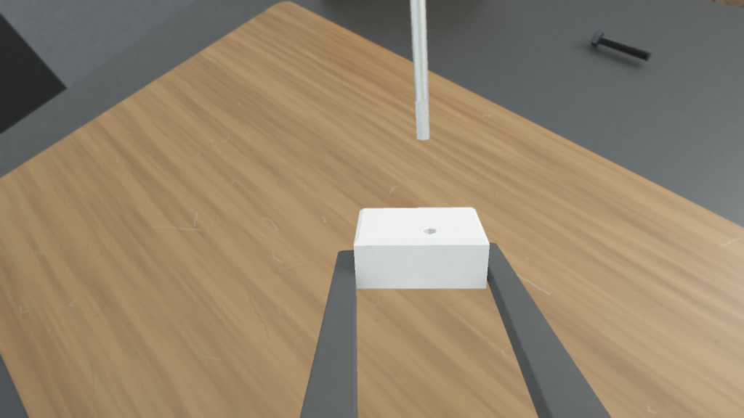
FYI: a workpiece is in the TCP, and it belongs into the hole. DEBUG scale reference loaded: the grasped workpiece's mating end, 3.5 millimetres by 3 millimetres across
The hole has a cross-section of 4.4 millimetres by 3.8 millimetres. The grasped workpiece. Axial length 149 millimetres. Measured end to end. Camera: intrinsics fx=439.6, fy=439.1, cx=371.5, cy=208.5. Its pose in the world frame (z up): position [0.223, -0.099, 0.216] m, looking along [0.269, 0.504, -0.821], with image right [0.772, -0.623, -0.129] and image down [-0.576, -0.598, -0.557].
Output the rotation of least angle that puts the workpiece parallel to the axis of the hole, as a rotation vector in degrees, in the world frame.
[1, 2, -2]
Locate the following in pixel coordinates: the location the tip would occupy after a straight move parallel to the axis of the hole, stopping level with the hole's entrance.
(422, 235)
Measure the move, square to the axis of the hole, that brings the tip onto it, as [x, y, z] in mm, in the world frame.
[3.6, 0.7, -2.0]
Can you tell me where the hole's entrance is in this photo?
(429, 230)
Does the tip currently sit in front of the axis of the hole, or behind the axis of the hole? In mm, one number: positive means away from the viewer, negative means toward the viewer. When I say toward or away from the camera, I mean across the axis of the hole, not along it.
-3.5
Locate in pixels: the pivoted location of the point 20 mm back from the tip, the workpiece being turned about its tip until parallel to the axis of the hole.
(424, 59)
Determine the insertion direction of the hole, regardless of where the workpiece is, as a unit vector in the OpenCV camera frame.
[0.03, 0.92, 0.39]
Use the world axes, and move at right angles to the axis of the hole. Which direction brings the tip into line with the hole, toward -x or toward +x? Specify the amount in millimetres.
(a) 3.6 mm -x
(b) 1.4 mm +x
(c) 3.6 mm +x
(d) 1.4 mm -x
c
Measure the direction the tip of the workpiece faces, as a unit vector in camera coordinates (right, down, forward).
[0.09, 0.91, 0.39]
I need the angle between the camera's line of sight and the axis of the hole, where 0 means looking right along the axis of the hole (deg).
64
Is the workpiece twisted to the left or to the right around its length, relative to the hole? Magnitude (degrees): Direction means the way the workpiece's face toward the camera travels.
Can't tell exactly from this view: probably between 44 deg left and 9 deg left. I'd look again from closer, or from another side.
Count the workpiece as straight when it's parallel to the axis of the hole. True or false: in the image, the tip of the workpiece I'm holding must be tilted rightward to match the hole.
False
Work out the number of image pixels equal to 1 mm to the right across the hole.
3.4
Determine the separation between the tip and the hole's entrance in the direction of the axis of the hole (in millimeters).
28.8
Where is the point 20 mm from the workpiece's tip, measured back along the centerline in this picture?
(420, 59)
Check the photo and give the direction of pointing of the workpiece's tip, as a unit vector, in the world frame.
[-0.35, -0.40, -0.84]
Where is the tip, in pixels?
(423, 138)
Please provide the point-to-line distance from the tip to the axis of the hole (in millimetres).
4.1
